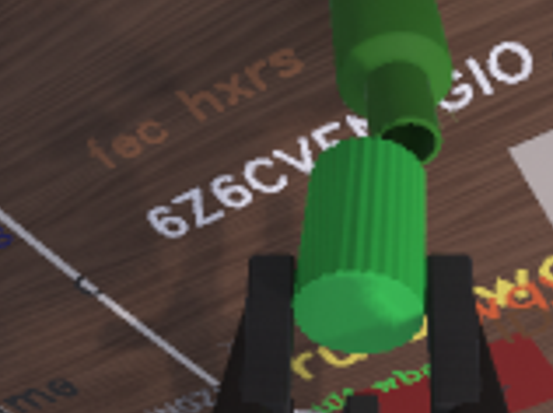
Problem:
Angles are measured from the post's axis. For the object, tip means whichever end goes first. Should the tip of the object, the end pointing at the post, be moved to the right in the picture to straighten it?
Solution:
No
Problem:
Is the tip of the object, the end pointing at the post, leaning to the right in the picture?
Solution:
Yes
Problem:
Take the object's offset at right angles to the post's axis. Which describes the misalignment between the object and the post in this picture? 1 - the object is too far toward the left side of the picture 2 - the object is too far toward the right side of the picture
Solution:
1
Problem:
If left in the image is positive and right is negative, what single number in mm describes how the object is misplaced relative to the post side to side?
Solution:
+8.1 mm
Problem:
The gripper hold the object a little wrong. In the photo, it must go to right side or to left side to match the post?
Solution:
Right side
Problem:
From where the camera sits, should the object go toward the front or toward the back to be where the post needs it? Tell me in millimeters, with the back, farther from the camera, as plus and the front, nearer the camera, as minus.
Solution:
+5.2 mm
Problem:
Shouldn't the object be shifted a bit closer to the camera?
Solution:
No
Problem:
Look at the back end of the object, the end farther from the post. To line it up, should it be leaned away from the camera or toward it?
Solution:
Away
